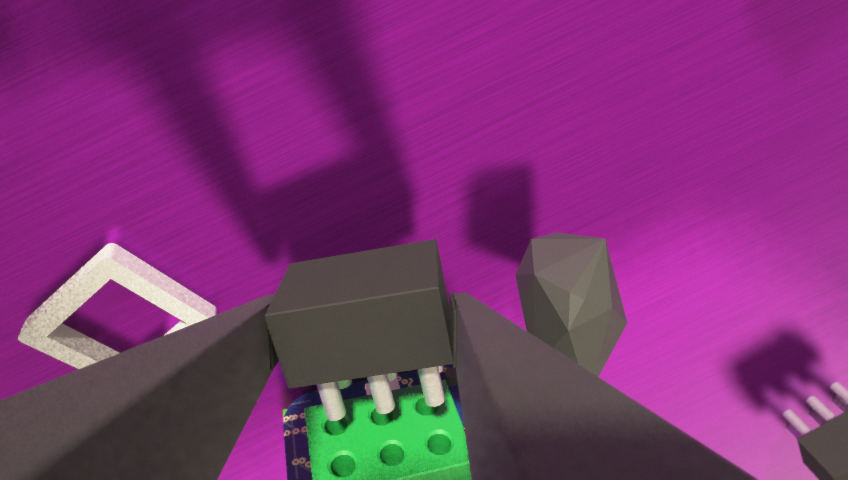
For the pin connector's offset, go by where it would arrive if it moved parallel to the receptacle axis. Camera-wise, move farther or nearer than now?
Nearer

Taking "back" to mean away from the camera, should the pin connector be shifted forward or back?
forward

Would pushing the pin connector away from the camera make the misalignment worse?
Yes

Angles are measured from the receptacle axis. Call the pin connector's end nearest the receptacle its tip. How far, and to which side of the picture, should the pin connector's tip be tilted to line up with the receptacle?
9.9° to the left

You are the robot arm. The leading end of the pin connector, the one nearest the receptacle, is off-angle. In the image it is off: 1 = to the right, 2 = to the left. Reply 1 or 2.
1

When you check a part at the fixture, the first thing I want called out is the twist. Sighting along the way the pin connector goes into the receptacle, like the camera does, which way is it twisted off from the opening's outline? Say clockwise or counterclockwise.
clockwise

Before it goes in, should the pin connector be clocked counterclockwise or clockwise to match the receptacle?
counterclockwise

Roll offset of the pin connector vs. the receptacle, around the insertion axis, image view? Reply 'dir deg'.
cw 14.3

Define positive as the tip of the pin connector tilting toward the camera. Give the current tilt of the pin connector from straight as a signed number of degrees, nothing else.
11.6
